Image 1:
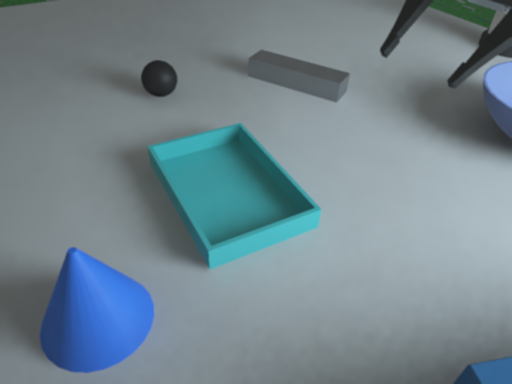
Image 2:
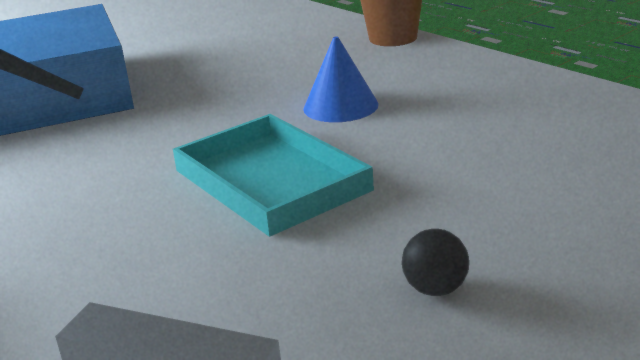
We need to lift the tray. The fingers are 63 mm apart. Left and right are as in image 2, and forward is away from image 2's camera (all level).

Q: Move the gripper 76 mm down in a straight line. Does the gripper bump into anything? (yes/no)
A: no
